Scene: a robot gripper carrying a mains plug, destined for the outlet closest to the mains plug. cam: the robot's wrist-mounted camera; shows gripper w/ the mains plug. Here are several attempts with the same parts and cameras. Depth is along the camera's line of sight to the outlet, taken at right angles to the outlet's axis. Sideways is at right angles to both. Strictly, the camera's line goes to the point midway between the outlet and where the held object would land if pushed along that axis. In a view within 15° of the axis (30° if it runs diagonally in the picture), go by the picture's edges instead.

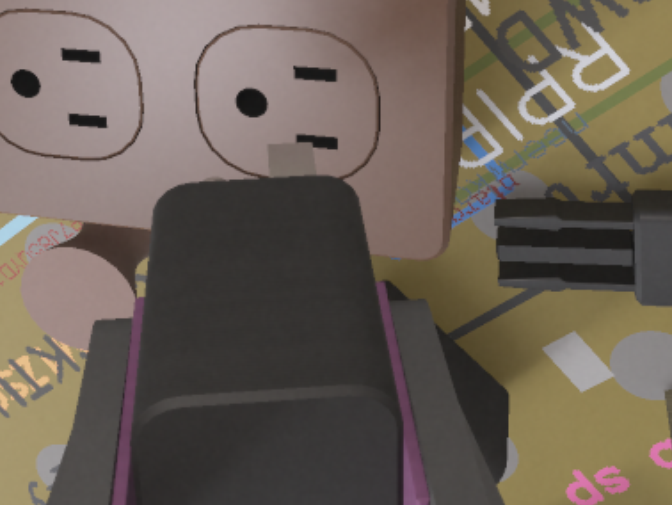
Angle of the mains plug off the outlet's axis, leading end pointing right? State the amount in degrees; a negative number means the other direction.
-14.8
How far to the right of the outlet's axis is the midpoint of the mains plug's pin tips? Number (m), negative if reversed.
0.001

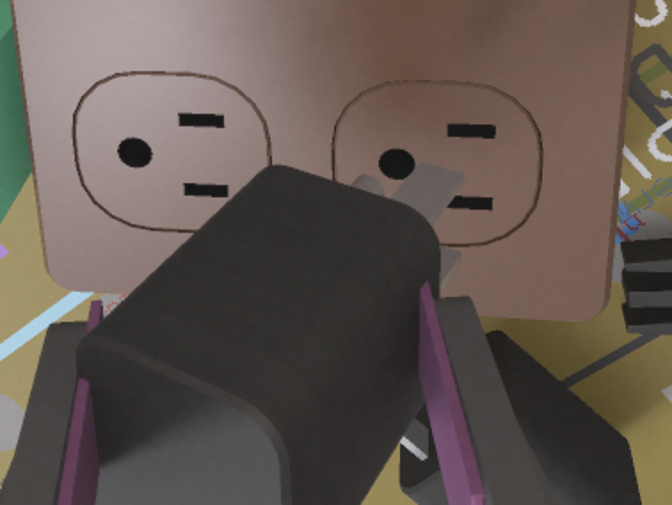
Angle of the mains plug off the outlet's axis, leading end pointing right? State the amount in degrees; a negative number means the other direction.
24.1
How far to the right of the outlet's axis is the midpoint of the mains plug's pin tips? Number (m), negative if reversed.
-0.004

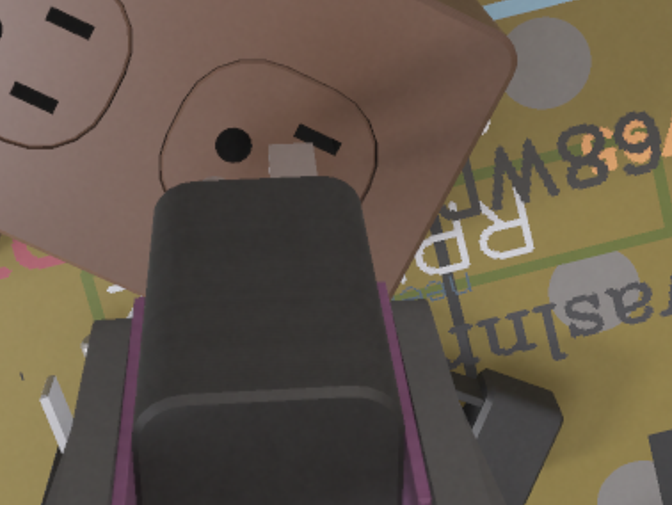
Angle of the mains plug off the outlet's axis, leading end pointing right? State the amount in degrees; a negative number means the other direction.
-1.8
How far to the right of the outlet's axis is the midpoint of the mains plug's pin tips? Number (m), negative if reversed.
-0.002

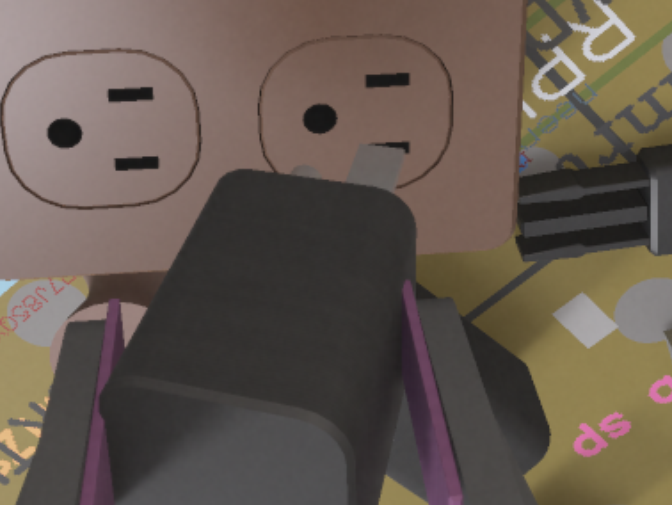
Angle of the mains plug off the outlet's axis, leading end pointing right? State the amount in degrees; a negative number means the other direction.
19.1
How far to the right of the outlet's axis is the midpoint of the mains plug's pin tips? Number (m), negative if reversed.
-0.003

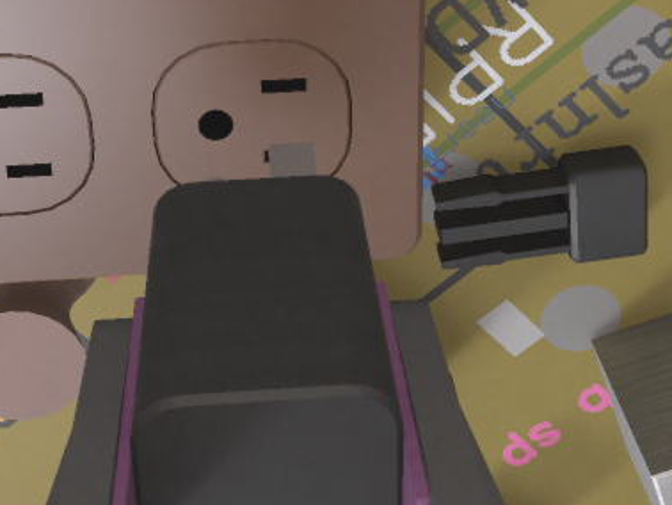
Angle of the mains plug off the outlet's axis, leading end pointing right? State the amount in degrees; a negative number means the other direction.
0.2
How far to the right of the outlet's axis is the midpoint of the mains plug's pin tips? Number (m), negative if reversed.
0.000

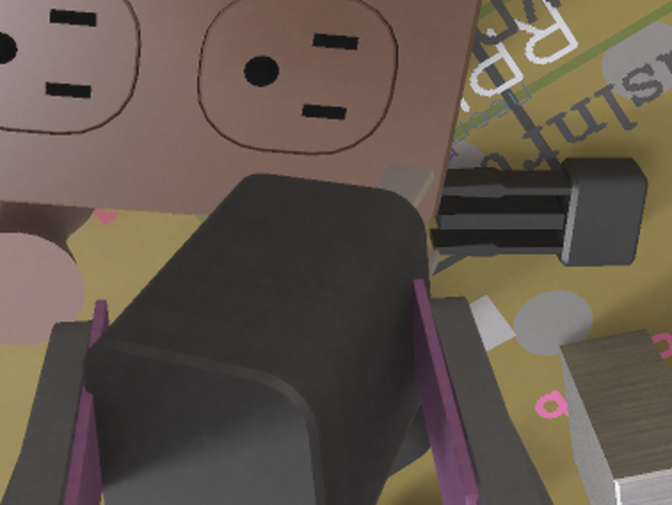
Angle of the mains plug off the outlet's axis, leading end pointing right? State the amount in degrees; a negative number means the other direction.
26.2
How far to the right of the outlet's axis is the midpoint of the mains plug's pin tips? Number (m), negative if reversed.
0.009

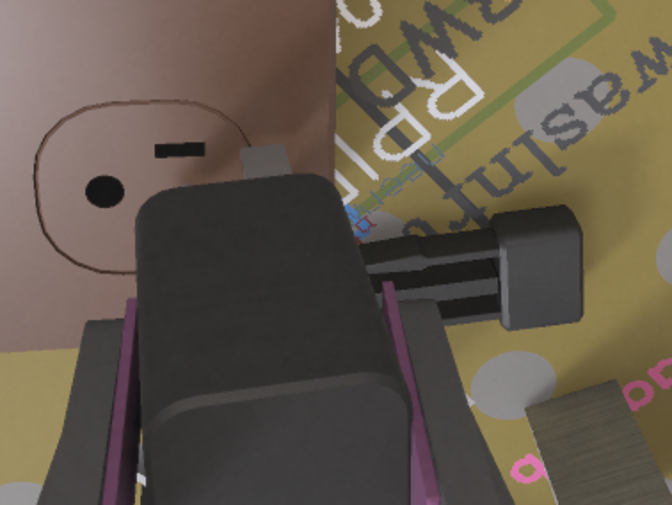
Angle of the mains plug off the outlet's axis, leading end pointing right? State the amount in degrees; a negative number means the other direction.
-4.6
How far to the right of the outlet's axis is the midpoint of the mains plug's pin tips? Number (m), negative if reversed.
0.012

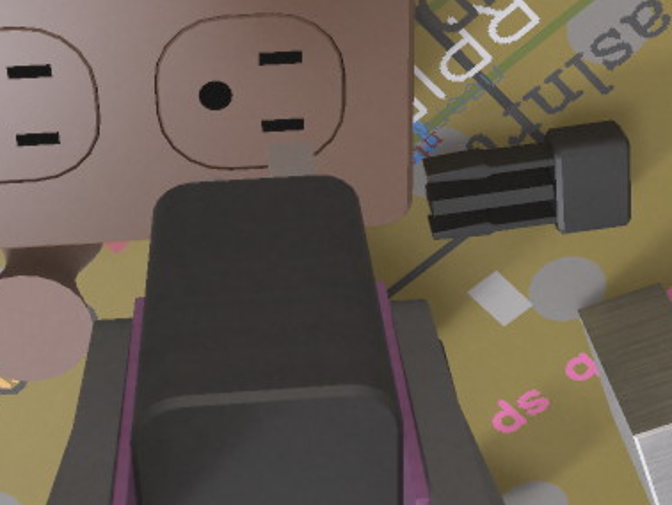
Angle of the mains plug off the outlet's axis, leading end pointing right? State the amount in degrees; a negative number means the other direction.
0.0
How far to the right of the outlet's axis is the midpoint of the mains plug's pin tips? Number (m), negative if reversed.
0.000
